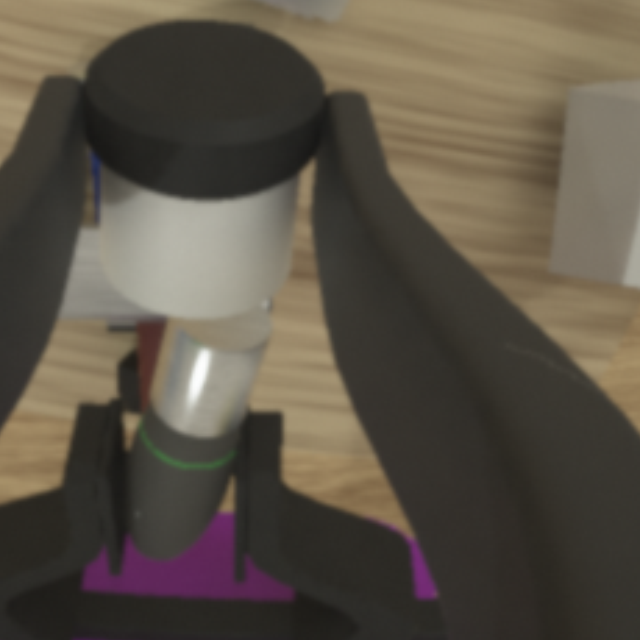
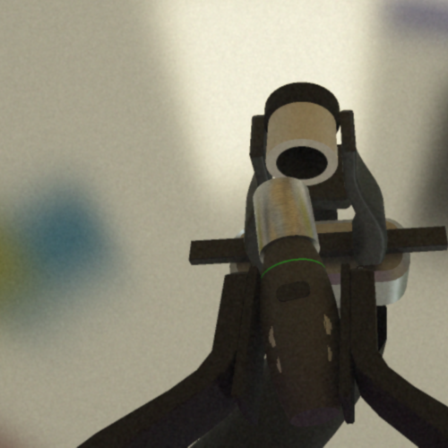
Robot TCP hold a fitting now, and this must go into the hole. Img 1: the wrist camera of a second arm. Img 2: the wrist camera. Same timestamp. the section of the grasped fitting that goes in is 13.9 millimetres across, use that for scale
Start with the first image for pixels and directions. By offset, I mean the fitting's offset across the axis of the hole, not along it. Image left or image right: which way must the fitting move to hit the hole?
Image left
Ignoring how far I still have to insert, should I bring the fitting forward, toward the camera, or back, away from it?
I should bring it forward.
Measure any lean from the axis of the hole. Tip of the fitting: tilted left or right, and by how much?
Right by 9°
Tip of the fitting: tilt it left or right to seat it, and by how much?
Left by 9°
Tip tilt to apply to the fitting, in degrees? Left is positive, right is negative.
+9°
